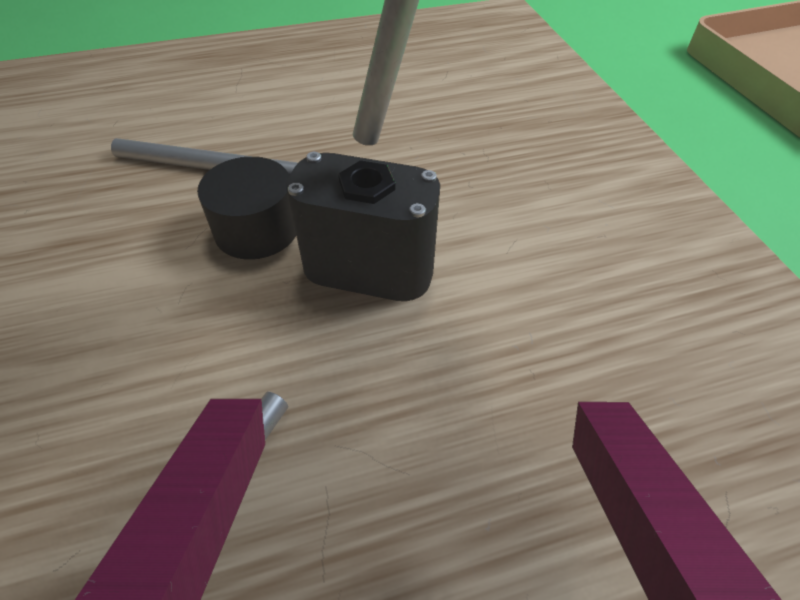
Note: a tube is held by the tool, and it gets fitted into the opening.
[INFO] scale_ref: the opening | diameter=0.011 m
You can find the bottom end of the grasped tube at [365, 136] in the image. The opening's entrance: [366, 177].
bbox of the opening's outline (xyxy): [351, 167, 381, 187]
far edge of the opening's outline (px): [366, 167]
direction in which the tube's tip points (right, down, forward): [-0.26, 0.55, 0.79]
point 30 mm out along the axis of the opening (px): [362, 102]
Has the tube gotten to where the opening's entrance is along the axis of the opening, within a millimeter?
no
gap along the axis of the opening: 11.0 mm
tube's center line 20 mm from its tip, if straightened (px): [362, 84]
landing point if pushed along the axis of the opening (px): [367, 161]
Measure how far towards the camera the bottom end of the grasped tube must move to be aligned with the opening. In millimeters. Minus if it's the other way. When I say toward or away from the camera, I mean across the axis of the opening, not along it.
9.0
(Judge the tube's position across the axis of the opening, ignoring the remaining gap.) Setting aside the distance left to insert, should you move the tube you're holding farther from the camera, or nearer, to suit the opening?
Nearer
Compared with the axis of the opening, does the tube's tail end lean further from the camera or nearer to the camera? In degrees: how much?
4.7° nearer
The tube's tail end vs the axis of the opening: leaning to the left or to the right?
right
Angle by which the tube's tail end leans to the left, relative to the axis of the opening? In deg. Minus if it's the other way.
-14.5
